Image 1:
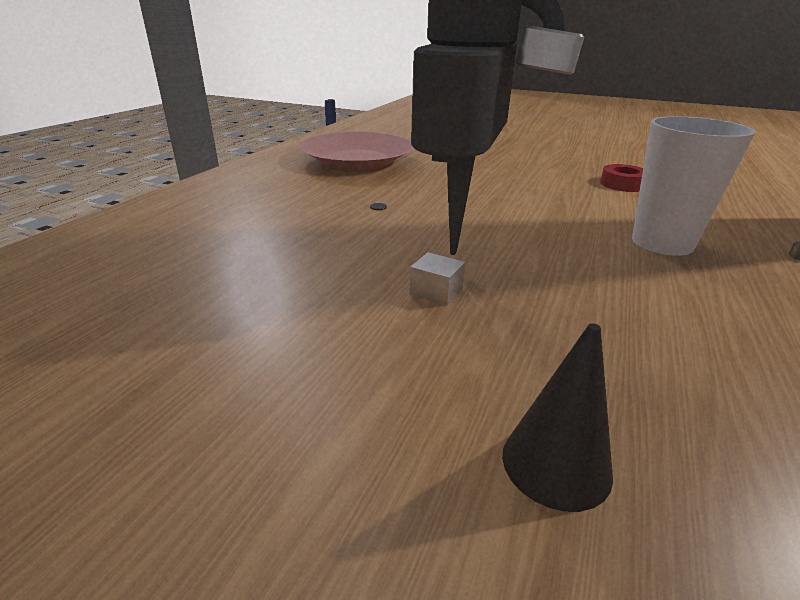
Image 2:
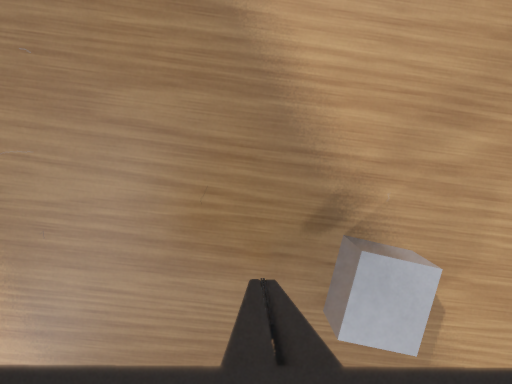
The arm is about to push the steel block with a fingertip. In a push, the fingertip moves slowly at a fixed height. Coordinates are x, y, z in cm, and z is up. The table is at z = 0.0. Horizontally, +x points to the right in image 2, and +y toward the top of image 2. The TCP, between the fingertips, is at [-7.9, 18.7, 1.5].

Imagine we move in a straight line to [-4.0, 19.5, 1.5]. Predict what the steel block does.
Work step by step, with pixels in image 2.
The push goes from [262, 283] to [366, 261].
In image 2, it goes mostly right.
The center of mass is at [377, 291].
The push's line passes above the center of mass.
Pushing right, above the center of mass, turns it clockwise.
Answer: It slides, and turns clockwise by about 30° (seen from above).

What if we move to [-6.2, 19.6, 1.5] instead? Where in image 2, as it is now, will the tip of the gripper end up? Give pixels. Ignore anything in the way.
[307, 259]

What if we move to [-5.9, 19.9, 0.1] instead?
[307, 242]
